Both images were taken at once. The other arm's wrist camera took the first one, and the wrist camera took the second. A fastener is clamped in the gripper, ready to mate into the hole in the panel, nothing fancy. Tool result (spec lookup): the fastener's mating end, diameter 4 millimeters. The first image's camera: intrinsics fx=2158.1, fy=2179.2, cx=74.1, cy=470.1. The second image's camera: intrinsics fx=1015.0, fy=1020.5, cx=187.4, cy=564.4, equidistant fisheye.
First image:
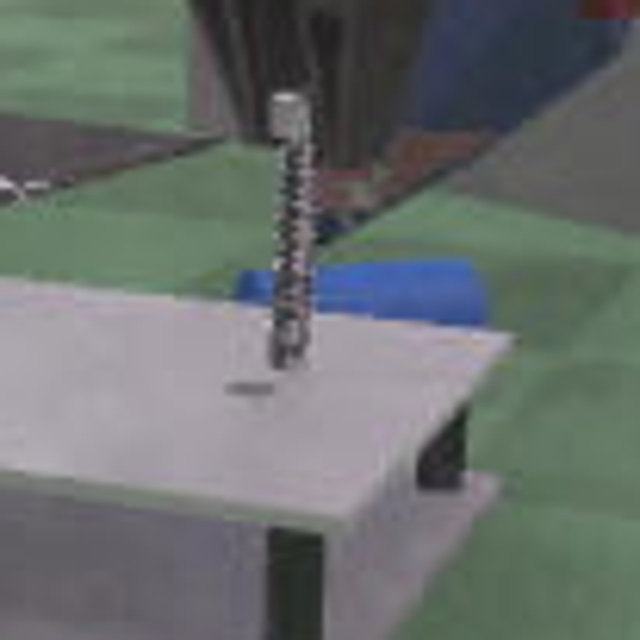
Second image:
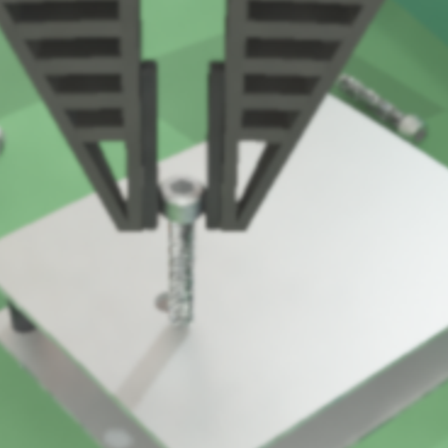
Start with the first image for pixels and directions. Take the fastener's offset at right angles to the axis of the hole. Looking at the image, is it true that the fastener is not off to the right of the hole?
No
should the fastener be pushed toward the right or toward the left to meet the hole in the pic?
toward the left
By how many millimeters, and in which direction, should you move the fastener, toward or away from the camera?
4 mm toward the camera
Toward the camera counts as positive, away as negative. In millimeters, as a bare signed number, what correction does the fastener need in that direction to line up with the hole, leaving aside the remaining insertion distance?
4
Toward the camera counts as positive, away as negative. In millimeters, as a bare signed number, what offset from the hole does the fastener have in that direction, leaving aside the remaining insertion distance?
-4
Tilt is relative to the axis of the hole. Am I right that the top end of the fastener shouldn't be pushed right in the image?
Yes
